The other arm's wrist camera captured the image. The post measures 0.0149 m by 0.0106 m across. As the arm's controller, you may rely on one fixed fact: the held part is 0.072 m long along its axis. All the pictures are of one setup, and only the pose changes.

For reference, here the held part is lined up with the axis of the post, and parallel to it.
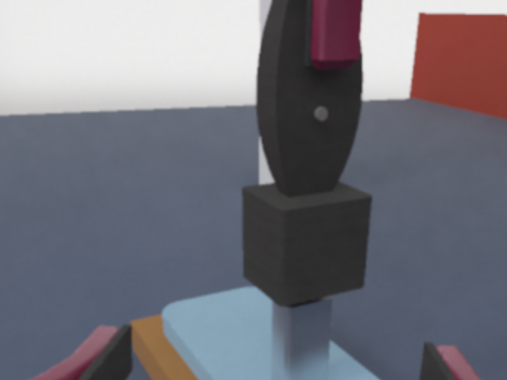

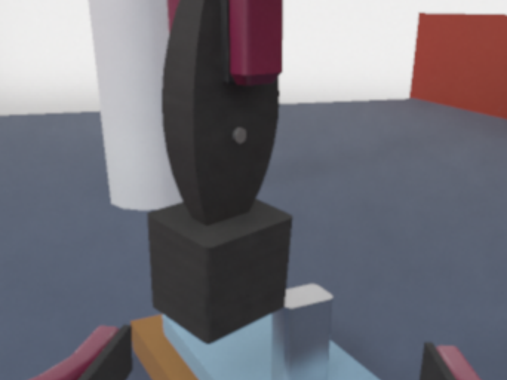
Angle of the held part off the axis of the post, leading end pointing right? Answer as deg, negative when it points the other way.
-2.9

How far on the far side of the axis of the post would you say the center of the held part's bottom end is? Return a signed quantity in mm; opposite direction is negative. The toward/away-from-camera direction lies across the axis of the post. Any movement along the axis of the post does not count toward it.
-12.7

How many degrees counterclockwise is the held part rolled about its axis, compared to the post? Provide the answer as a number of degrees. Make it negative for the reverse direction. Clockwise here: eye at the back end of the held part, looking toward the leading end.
17.0
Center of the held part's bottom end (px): (219, 306)
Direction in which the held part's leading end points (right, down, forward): [-0.07, 0.84, 0.54]
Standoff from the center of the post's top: 3.0 mm

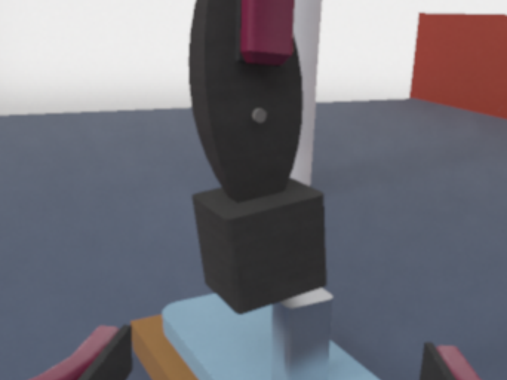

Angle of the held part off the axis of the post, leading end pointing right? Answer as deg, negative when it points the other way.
5.0

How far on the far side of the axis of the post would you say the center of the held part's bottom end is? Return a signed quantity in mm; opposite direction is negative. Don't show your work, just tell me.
-3.2

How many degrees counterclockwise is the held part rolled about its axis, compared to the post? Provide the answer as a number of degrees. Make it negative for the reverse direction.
-0.1
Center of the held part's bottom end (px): (265, 284)
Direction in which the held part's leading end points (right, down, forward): [0.07, 0.86, 0.50]
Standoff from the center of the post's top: 4.6 mm

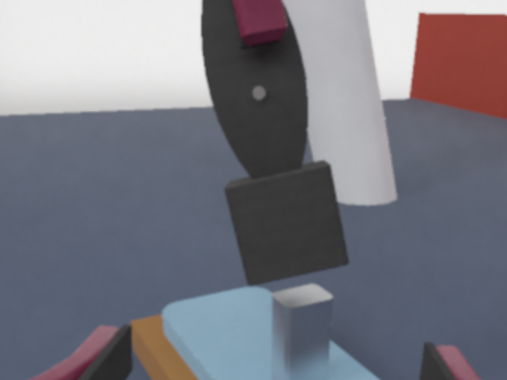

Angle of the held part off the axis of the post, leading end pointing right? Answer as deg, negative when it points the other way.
13.8

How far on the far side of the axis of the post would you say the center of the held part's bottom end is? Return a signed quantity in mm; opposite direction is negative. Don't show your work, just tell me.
0.8

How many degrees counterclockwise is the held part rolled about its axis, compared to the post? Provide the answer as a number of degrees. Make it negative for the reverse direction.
-27.5
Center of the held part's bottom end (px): (296, 265)
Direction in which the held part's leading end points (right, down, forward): [0.21, 0.93, 0.30]
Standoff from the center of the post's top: 8.5 mm

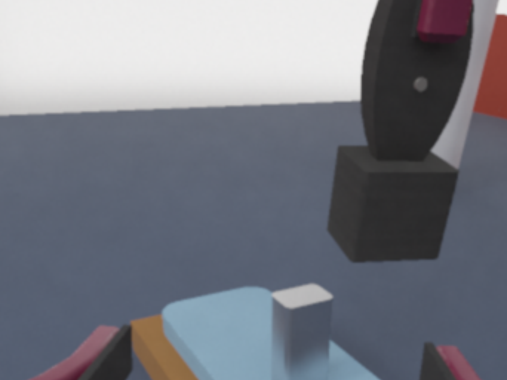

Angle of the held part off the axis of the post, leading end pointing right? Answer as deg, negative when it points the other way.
-4.2

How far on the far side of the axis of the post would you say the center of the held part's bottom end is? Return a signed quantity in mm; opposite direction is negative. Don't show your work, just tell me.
15.3

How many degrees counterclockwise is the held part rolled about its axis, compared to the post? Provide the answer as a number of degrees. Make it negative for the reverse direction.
-15.0
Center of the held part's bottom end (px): (380, 243)
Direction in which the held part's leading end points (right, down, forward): [-0.08, 0.85, 0.52]
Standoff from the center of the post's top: 10.7 mm

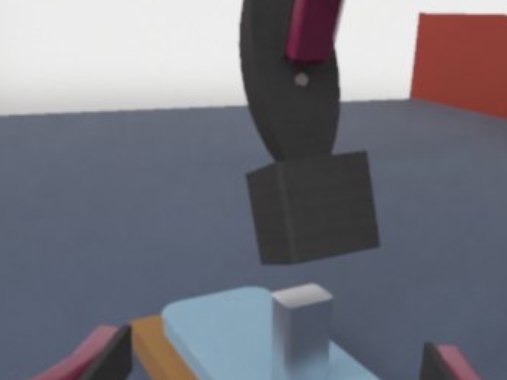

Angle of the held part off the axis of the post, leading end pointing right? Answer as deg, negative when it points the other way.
11.6

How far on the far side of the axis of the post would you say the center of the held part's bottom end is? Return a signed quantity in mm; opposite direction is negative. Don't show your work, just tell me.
2.7

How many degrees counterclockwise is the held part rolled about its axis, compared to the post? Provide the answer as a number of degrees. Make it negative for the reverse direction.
-3.1
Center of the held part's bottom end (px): (319, 256)
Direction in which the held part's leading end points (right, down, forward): [0.17, 0.98, 0.15]
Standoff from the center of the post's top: 10.8 mm
